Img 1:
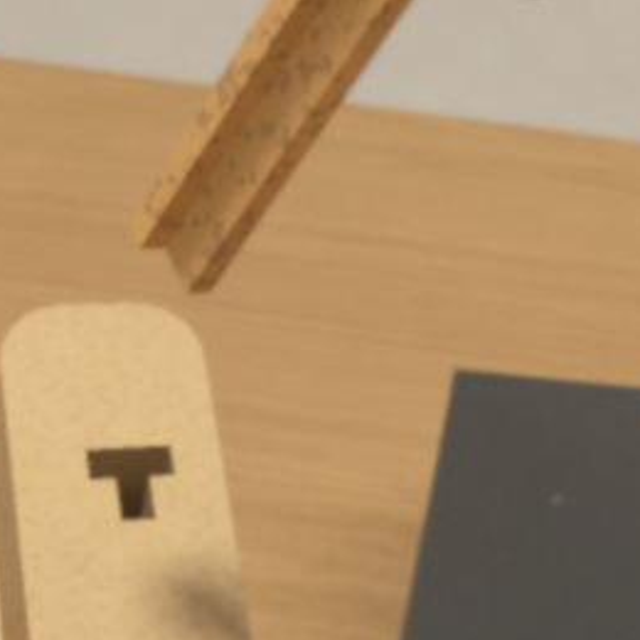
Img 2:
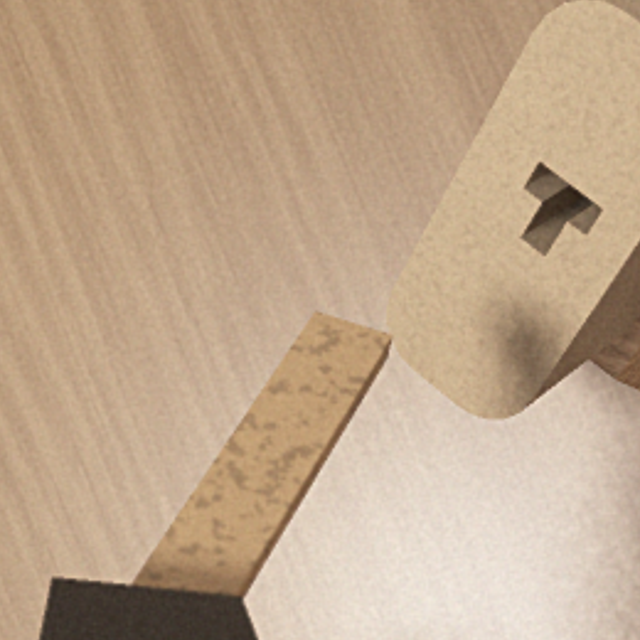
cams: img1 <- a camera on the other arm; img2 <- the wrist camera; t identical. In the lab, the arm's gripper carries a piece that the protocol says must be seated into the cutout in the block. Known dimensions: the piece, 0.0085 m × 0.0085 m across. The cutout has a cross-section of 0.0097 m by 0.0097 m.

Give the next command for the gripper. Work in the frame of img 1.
Swing the piece's tail end 15° left and 5° closer to the camera, pivoting on its tip. Twist it 14° clockwise, as seen from its tail end. Move the piece 0.9 mm farther from the camera. Then guide it straight in.
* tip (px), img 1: [180, 260]
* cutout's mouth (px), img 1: [133, 483]
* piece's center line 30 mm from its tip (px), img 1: [316, 56]
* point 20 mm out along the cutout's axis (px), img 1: [153, 383]
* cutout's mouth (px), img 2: [551, 216]
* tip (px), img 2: [348, 354]
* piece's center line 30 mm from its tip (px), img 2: [242, 522]
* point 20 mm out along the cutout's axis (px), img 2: [464, 273]
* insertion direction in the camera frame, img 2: [0.65, -0.46, 0.61]
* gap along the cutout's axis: 42.7 mm
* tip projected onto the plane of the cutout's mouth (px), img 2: [547, 223]
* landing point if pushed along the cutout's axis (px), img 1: [134, 490]
